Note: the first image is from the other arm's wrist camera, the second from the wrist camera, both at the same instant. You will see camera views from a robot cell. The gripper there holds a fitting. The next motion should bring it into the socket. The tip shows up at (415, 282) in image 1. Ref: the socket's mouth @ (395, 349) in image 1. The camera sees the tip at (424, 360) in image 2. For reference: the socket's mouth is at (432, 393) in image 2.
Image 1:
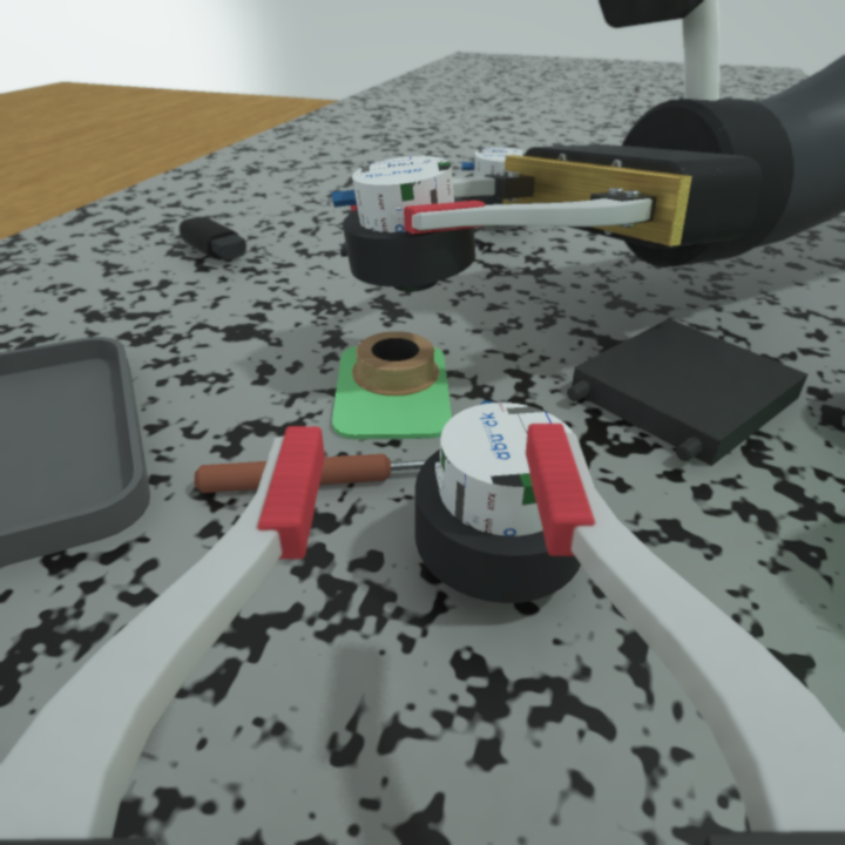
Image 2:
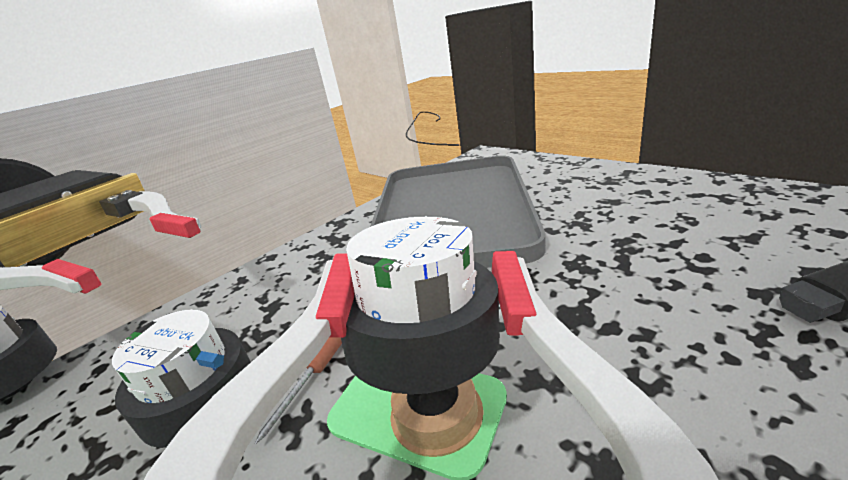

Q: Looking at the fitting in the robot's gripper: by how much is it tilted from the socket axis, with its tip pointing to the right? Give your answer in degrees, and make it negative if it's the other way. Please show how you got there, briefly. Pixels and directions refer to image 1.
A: Tip at (415, 282)
30 mm back along its center line: (406, 205)
If it were straight, that would be at (415, 205)
The difference has a component of 9.8 px to the left
At about 2.74 px/mm, that's 9.8 / 2.74 = 3.6 mm
Its tail end leans asin(3.6 / 30) = 7° that way, so its tip points to the right
Final answer: +7
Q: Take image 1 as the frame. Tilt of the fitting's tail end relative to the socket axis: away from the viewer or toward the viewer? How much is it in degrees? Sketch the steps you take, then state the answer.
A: Tip at (415, 282)
30 mm back along its center line: (406, 205)
If it were straight, that would be at (415, 205)
The difference has a component of 0.1 px away from the viewer
At about 0.85 px/mm, that's 0.1 / 0.85 = 0.1 mm
Its tail end leans asin(0.1 / 30) = 0° that way
Final answer: 0°
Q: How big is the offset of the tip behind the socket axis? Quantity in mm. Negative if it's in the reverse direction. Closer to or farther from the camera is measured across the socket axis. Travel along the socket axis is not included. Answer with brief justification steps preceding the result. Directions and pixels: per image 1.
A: Image 1: tip at (415, 282), socket at (395, 349)
Image 2: tip at (424, 360), socket at (432, 393)
Let g be the gap along the axis, d the offset away from image 1's camera, and s the offset to the right in image 1
s ≈ 8.1 mm
In image 1 it looks 26.0 mm out along the axis: 0.87 g + 0.49 d - 0.01 s = 26.0
In image 2 it looks -0.2 mm across the axis (right is positive): 0.82 d - 0.57 s = -0.2
Solving: g = 26.9 mm, d = 5.4 mm
Final answer: +5.4
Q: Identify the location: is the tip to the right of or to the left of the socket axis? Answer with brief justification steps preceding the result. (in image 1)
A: Tip at (415, 282), socket at (395, 349)
Gap along the axis ≈ 27.0 mm
Pushed straight in, it lands at (415, 342)
Its miss has a component of 19.7 px to the right
Scale that way ≈ 2.43 px/mm
Offset = 19.7 / 2.43 = 8.1 mm
Final answer: Right
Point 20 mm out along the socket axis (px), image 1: (394, 304)
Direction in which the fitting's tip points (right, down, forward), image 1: [0.11, 0.82, 0.57]
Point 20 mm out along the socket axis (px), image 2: (424, 354)
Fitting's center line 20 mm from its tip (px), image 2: (417, 307)
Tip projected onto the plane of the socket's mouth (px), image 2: (436, 415)
